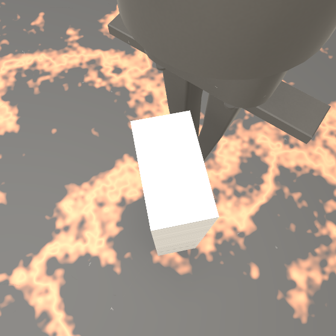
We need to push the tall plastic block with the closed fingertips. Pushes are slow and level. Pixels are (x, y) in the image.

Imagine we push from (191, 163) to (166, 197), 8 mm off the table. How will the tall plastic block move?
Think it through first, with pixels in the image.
In the image, it goes mostly down.
The center of mass is at (170, 199). Projected to the push's height, it's at (169, 215).
The push's line passes left of the center of mass.
Pushing down, left of the center of mass, turns it counterclockwise.
Answer: It slides, and turns counterclockwise by about 15° (seen from above).
